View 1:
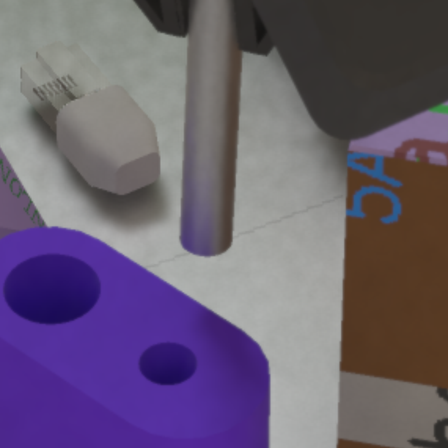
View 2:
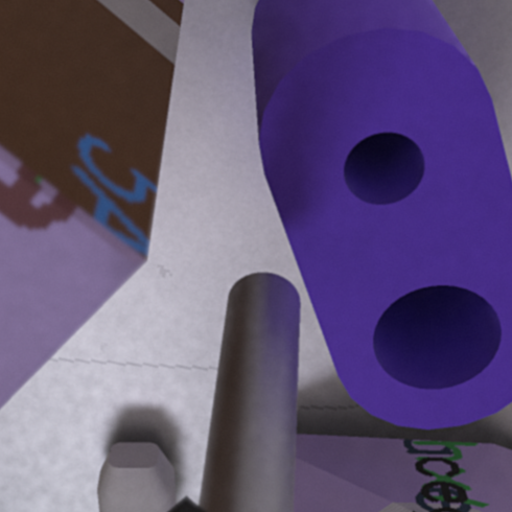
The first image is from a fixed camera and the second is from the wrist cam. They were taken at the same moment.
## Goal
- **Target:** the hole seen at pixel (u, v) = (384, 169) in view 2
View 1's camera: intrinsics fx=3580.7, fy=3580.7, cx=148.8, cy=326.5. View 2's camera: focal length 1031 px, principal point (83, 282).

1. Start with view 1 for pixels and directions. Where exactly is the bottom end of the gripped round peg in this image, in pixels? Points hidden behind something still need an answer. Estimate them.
(206, 239)

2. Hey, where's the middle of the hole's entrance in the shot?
(167, 363)

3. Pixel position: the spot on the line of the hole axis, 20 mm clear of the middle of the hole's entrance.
(166, 271)

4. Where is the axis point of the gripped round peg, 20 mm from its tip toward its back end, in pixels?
(210, 137)

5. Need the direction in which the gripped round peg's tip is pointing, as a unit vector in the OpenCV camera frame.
[-0.03, 0.75, 0.67]

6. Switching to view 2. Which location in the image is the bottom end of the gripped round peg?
(263, 302)

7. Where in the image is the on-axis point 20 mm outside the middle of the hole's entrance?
(411, 251)

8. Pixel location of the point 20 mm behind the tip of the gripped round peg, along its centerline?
(253, 418)

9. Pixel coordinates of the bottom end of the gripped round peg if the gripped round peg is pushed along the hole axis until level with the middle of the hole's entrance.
(261, 262)

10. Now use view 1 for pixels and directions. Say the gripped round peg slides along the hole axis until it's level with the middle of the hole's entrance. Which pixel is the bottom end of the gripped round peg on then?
(206, 282)

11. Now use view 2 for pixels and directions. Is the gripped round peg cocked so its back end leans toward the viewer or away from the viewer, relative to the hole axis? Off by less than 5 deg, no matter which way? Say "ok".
ok

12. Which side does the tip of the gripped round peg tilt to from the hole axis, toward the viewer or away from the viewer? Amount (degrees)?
2 deg toward

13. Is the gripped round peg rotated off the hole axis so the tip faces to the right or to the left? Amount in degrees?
5 deg right

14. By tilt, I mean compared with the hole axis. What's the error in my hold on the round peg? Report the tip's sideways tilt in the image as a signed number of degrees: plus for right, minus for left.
5°

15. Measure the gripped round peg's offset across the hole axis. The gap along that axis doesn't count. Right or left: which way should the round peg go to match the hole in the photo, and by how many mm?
Right, 15.5 mm

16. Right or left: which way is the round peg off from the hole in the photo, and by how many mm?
Left, 15.5 mm

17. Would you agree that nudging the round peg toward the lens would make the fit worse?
No

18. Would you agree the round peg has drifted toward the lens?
No

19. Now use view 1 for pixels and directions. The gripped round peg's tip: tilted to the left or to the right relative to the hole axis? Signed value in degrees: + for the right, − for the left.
-2

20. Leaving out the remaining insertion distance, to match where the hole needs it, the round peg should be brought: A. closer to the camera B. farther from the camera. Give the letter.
A

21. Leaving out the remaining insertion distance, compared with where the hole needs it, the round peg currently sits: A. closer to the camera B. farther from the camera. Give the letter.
B
